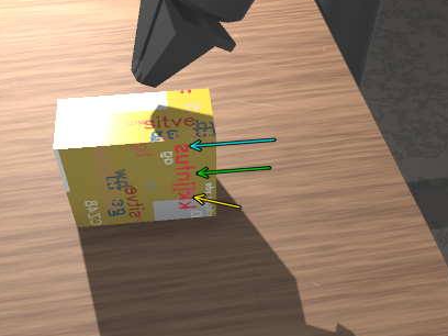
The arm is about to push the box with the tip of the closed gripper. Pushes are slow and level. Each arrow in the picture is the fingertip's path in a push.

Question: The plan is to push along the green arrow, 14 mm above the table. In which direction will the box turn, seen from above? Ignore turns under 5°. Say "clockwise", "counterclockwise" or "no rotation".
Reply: no rotation
